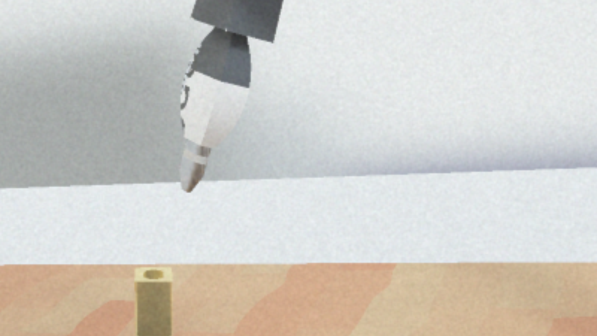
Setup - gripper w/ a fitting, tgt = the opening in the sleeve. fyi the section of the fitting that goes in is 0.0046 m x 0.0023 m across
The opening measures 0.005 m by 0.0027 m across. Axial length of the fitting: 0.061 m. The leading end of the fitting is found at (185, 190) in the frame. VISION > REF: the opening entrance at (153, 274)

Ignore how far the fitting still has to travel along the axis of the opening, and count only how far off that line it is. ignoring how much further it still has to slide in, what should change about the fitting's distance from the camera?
make it closer
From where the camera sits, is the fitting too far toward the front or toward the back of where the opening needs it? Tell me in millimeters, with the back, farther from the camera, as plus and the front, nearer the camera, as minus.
+2.7 mm
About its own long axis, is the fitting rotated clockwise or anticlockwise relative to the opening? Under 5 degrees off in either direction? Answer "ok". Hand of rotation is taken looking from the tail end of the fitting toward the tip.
anticlockwise
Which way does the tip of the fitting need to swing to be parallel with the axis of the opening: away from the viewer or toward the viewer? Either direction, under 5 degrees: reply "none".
none
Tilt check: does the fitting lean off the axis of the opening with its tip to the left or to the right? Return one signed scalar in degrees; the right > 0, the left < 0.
-15.5
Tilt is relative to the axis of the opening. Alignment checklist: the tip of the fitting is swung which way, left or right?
left
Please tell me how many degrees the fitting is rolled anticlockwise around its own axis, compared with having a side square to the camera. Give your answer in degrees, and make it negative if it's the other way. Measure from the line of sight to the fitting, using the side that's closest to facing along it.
+31.6
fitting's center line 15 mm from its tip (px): (216, 83)
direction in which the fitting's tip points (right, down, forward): [-0.27, 0.91, 0.31]
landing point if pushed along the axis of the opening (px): (185, 269)
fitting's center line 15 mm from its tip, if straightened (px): (186, 79)
